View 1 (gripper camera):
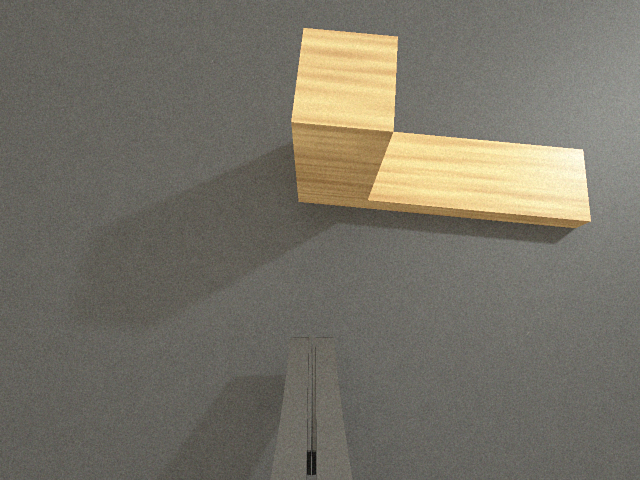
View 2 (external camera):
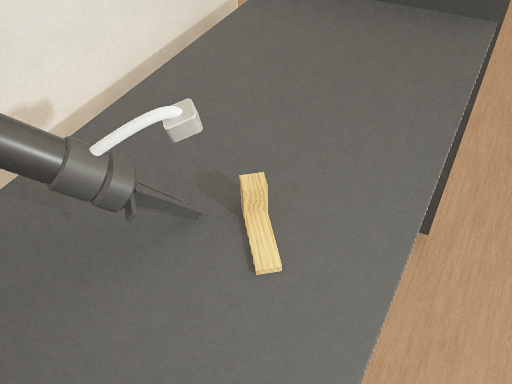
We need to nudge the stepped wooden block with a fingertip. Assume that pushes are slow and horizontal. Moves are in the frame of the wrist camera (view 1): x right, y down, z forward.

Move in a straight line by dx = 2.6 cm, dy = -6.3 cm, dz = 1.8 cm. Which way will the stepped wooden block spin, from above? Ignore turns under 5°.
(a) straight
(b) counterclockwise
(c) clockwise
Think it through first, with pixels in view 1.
The push goes from [312, 346] to [375, 181].
In view 1, it goes mostly up.
The center of mass is at [388, 150]. Projected to the push's height, it's at [383, 162].
The push's line passes through the center of mass.
Pushing up, through the center of mass, slides it with almost no turn.
Answer: a
